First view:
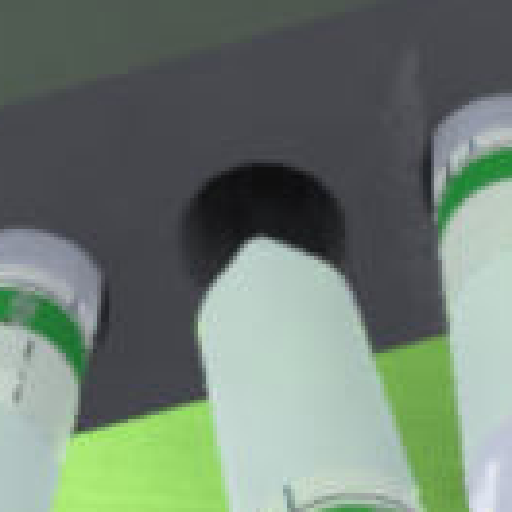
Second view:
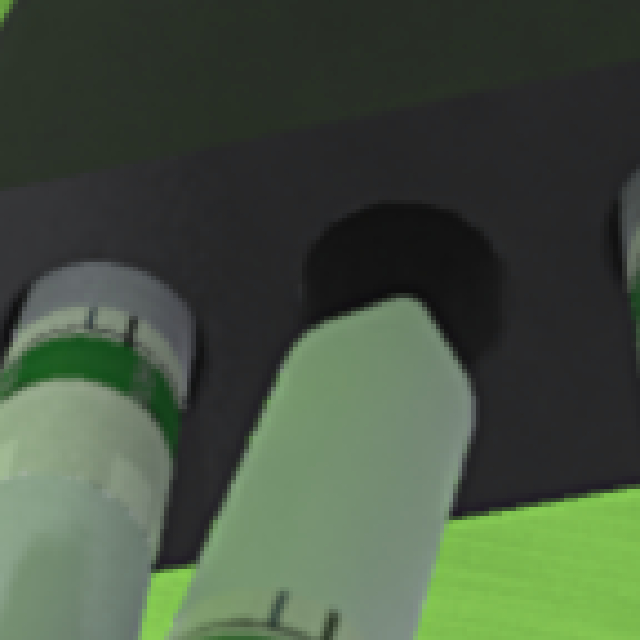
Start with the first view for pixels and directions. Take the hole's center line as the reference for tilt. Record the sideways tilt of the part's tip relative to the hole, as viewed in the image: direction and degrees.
Left, 9°

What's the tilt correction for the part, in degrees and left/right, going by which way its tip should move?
9° right
